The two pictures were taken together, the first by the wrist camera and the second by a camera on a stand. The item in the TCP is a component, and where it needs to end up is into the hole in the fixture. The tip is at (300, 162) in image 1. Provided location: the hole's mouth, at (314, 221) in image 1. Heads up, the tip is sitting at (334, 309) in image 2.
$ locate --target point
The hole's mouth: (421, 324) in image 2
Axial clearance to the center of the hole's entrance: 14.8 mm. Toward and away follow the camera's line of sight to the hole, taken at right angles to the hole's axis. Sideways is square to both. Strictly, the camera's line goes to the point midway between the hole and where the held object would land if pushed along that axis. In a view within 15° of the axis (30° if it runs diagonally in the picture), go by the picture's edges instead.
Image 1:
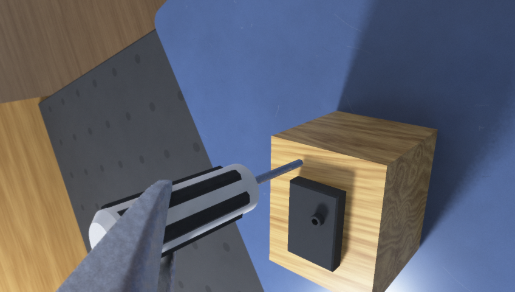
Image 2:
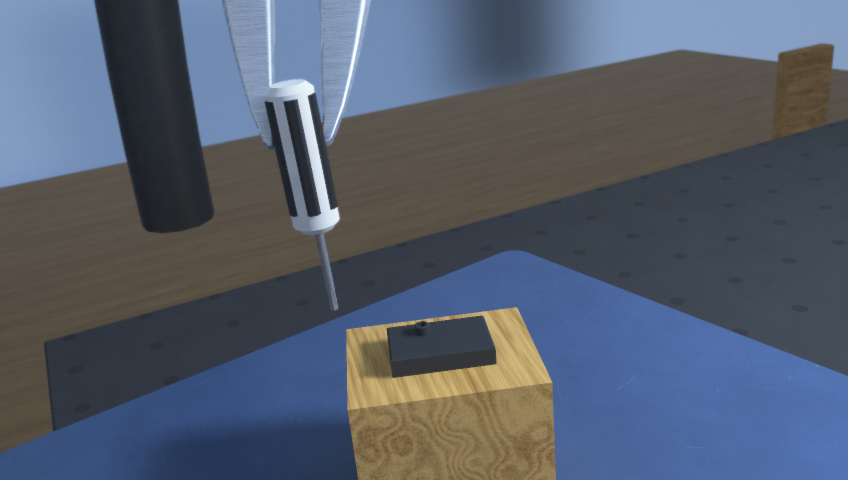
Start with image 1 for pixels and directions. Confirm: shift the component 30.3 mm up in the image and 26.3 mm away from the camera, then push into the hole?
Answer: No. That move goes the wrong way. Tilt the component's back end 2° down in the image, pivoting on its tip. Roll it 3° counterclockwise, as seen from its back end. Shift the component 30.3 mm down in the image and 26.3 mm away from the camera. Then slide it straight in.
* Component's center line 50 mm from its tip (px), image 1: (231, 191)
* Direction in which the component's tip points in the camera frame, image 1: [0.66, -0.20, 0.73]
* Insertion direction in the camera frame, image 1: [0.65, -0.25, 0.72]
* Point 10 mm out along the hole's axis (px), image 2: (419, 305)
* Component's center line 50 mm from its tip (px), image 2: (314, 211)
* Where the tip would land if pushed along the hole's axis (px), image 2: (338, 336)
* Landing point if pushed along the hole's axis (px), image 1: (316, 154)
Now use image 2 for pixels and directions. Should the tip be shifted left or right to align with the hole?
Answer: Right
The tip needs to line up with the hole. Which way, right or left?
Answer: Right
